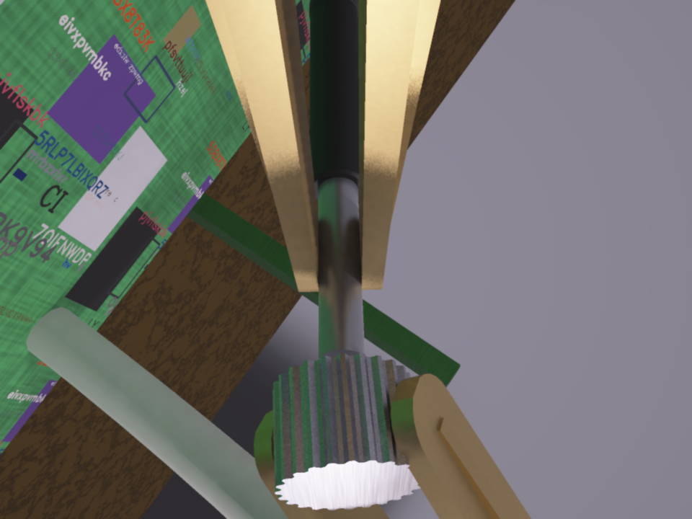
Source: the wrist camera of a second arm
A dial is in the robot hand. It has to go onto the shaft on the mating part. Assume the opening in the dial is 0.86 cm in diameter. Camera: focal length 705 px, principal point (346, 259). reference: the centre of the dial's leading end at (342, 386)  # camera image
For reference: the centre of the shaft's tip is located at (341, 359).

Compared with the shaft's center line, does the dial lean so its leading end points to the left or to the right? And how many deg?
3° left
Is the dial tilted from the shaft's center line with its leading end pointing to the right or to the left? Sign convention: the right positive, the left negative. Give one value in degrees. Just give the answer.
-3
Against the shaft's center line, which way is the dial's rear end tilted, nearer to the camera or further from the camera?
nearer
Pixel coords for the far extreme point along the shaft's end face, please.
(342, 369)
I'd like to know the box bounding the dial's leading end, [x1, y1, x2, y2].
[278, 355, 405, 412]
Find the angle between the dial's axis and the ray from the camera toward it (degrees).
65
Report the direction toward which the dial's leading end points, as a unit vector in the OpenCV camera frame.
[-0.08, -0.81, 0.58]
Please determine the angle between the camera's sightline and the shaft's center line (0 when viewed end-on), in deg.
65
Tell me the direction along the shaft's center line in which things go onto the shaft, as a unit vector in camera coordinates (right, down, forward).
[-0.02, -0.84, 0.54]
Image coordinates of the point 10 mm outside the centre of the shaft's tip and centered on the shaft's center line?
(343, 413)
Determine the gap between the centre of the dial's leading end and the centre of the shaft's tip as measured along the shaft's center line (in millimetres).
5.0
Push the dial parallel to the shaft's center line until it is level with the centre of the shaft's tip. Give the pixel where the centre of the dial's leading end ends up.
(341, 359)
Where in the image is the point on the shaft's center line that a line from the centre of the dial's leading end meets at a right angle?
(342, 385)
